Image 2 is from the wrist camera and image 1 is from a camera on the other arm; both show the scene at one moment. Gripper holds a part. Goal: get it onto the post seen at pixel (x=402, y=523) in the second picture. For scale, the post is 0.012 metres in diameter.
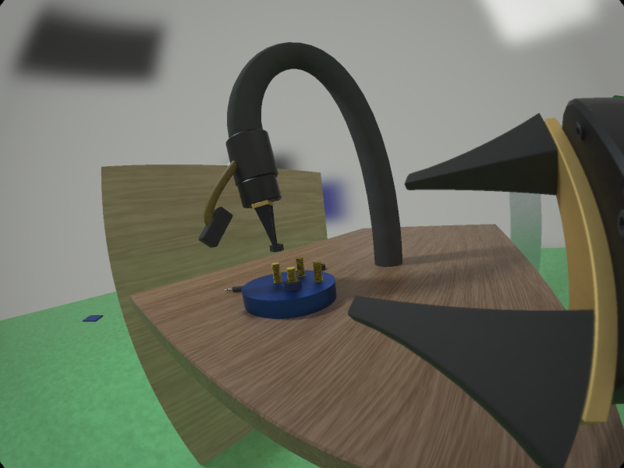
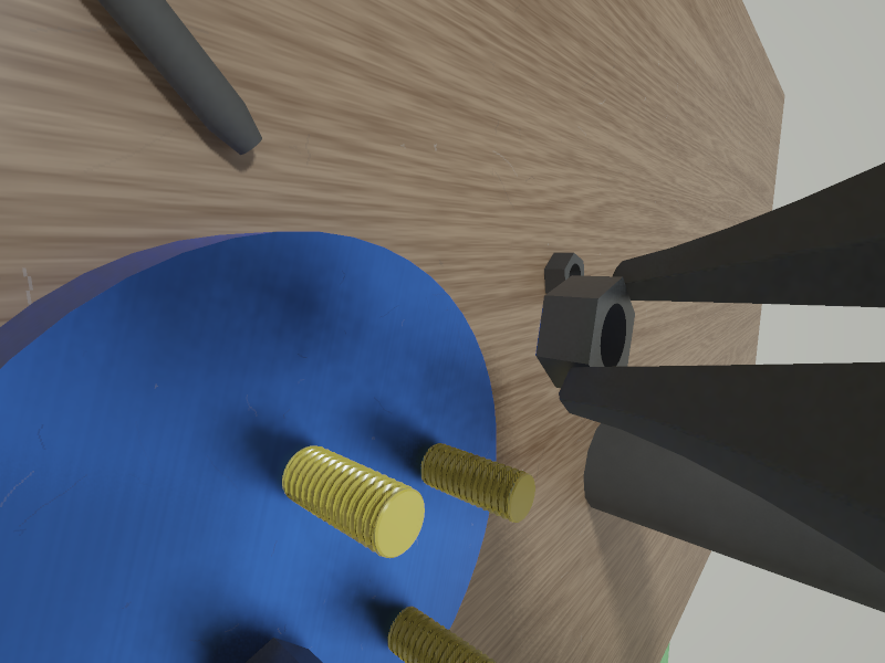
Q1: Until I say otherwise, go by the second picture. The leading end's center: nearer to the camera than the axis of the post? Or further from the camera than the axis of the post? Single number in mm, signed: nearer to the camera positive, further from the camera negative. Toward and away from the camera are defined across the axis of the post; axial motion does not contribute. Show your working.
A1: The second picture: leading end at (562, 331), post at (402, 523)
The first picture: leading end at (277, 250), post at (275, 263)
Let g be the gap along the axis, d the offset away from the second picture's camera, and s the offset downward in the second picture
s ≈ -40.7 mm
In the second picture it looks 12.0 mm out along the axis: 0.79 g + 0.58 d + 0.19 s = 12.0
In the first picture it looks 5.4 mm across the axis (right is positive): 0.95 d + 0.31 s = 5.4
Solving: g = 11.1 mm, d = 19.0 mm
Answer: -19.0
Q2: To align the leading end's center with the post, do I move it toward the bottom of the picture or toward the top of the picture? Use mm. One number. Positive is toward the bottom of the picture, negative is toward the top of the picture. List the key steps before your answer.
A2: Leading end at (562, 331), post at (402, 523)
Gap along the axis ≈ 10.6 mm
Pushed straight on, it lands at (516, 325)
Its miss has a component of 218.0 px toward the top of the picture
Scale that way ≈ 5.35 px/mm
Offset = 218.0 / 5.35 = 40.7 mm
Answer: 40.7
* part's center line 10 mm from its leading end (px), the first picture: (276, 244)
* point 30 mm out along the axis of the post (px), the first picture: (272, 242)
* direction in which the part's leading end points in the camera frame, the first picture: [0.10, 0.99, 0.10]
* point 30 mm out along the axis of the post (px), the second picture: (570, 612)
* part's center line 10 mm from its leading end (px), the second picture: (612, 336)
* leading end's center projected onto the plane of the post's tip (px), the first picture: (277, 257)
